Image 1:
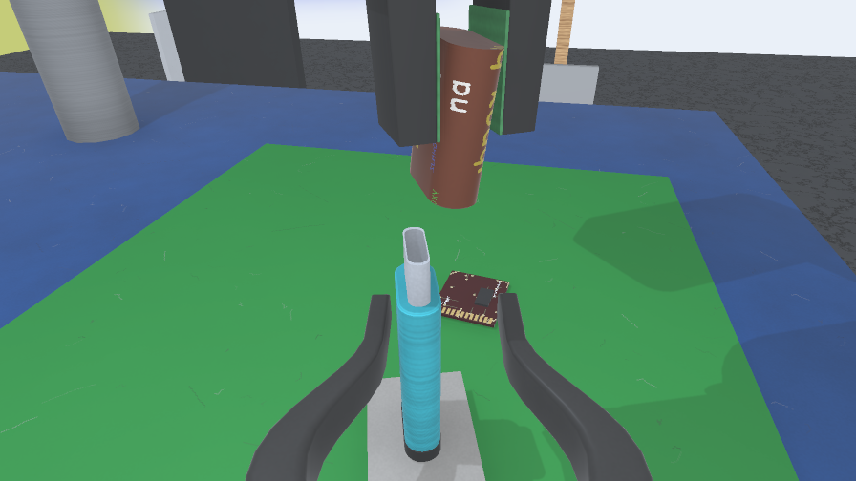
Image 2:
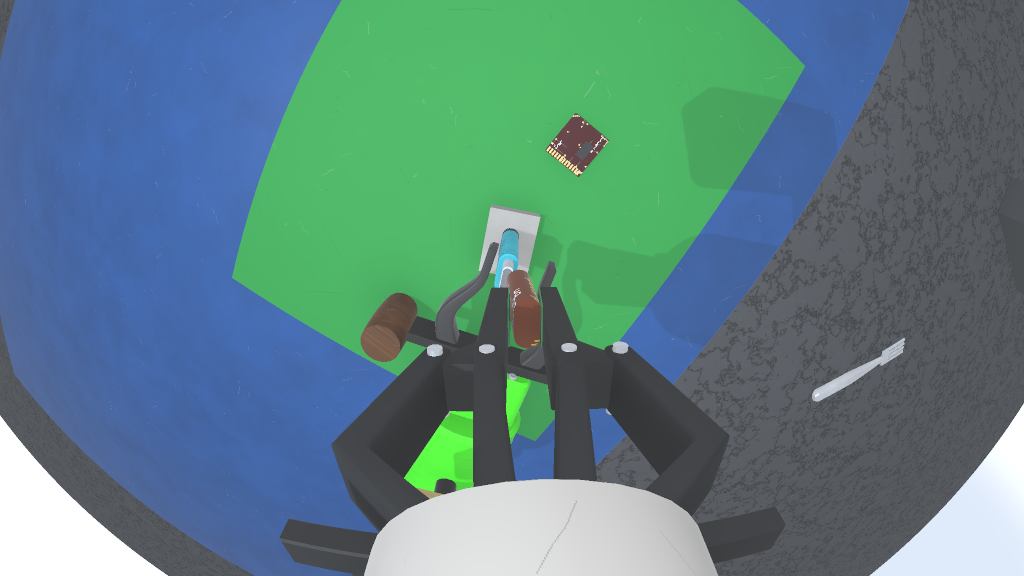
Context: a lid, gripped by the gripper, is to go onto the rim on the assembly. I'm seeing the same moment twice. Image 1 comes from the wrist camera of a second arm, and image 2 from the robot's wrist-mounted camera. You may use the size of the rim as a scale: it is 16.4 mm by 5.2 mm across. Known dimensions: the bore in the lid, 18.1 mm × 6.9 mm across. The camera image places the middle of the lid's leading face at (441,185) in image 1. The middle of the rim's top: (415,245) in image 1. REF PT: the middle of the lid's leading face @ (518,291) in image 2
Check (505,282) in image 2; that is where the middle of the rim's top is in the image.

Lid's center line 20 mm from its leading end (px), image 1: (454,93)
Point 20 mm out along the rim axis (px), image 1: (413,163)
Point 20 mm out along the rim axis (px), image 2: (504,299)
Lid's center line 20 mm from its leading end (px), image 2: (524,311)
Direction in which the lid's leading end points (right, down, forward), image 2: [-0.12, -0.41, 0.91]
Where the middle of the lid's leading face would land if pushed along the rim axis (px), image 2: (518,280)
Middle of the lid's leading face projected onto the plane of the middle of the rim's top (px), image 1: (441,238)
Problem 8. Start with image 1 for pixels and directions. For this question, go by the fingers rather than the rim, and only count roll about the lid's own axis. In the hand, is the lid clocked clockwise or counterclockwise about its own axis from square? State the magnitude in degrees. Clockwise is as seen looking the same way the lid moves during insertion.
0.1° clockwise
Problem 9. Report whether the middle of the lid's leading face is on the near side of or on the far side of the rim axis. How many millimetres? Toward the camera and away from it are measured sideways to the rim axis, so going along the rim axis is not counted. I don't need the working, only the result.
3 mm to the far side
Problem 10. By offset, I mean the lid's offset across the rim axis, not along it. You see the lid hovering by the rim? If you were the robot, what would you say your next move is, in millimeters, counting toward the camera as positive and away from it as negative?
+3 mm
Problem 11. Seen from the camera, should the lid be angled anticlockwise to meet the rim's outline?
No
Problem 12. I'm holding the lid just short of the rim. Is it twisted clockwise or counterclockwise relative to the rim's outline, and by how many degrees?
Counterclockwise, 12.2 degrees.
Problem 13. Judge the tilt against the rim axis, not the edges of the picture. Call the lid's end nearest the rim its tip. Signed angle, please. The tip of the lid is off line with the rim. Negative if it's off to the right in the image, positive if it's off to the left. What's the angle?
6.8°
